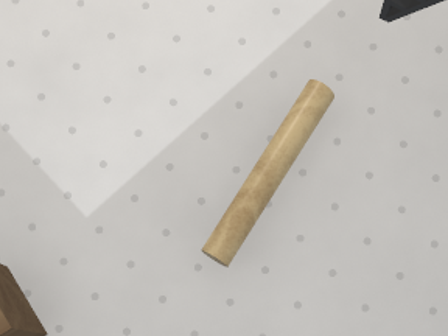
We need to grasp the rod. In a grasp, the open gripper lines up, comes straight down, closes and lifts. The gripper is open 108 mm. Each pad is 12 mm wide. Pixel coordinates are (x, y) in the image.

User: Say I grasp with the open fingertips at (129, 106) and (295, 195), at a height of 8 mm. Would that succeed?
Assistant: Yes.
